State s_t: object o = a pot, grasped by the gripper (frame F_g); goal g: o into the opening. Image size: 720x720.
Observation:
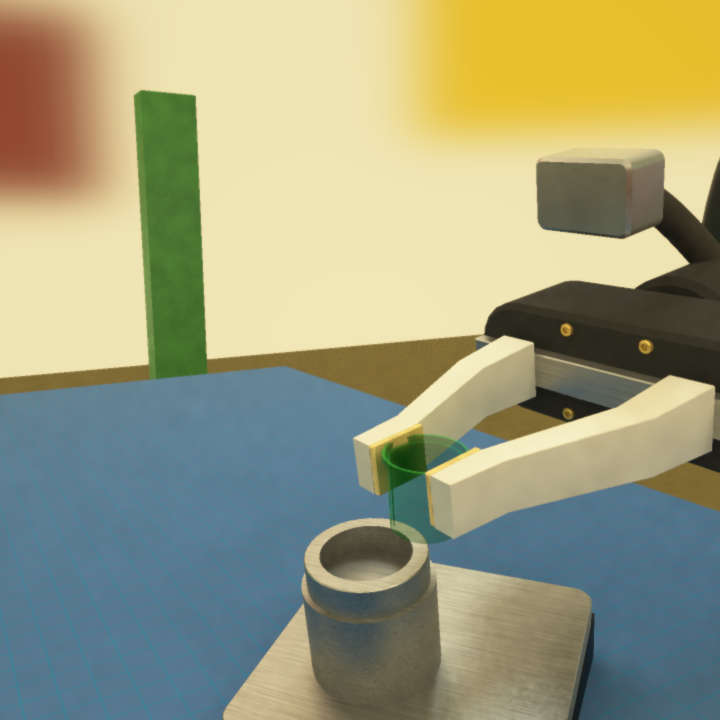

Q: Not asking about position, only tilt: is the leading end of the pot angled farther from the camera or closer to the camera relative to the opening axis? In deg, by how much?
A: 0 degrees
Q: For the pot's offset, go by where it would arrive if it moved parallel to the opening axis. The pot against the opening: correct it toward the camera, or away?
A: away
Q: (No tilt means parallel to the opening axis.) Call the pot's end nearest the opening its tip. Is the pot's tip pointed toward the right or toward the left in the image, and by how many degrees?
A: Toward the left, 4°
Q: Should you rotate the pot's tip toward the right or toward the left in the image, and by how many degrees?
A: Toward the right, 4°
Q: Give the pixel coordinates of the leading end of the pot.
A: (424, 524)
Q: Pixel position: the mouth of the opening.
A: (366, 551)
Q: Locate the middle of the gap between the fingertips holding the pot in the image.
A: (400, 485)
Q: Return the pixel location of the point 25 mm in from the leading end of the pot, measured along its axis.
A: (425, 453)
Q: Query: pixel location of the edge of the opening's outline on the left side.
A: (319, 555)
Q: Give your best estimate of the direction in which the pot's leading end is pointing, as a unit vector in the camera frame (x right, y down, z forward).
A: [0.02, 0.94, 0.34]
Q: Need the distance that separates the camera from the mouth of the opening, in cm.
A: 27.2 cm
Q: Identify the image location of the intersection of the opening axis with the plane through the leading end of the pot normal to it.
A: (360, 495)
